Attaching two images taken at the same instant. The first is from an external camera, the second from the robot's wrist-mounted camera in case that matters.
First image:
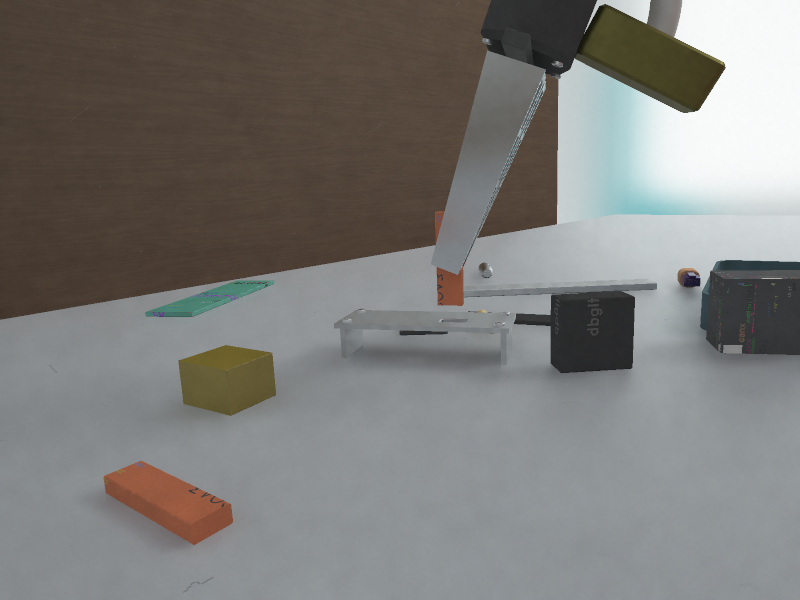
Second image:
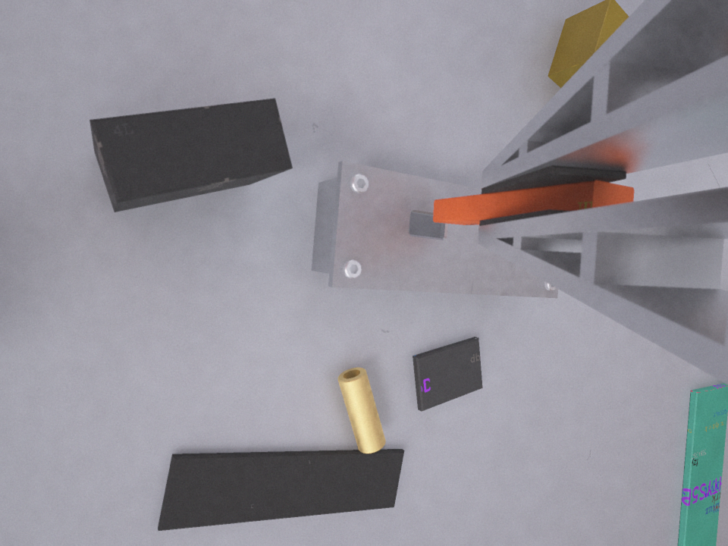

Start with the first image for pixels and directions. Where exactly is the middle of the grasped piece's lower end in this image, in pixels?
[450, 304]
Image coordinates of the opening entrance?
[453, 320]
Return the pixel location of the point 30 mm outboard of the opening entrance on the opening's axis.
[452, 265]
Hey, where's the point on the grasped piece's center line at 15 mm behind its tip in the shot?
[450, 276]
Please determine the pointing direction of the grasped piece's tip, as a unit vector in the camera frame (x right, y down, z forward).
[0.04, 0.98, 0.20]
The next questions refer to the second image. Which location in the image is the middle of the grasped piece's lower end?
[451, 212]
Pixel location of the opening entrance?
[429, 225]
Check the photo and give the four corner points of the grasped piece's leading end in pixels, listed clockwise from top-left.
[434, 199], [469, 203], [468, 225], [432, 222]
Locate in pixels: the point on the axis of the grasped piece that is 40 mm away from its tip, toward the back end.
[573, 203]
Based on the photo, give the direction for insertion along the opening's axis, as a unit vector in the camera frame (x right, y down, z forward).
[-0.49, -0.06, 0.87]
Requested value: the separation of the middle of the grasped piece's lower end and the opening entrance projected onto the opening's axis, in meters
0.010 m
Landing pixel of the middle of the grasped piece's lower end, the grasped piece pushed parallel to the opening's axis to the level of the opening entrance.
[431, 214]
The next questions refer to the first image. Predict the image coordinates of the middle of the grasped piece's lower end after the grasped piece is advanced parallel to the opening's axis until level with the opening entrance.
[451, 321]
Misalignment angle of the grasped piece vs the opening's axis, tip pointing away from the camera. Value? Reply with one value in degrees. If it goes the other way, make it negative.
0
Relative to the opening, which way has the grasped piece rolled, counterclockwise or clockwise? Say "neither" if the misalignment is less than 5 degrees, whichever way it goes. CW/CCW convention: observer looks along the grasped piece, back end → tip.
neither
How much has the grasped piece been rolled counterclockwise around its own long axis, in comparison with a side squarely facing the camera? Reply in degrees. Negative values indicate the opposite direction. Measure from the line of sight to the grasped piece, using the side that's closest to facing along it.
-9
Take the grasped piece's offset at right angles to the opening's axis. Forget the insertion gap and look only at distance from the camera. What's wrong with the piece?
Too close to the camera.
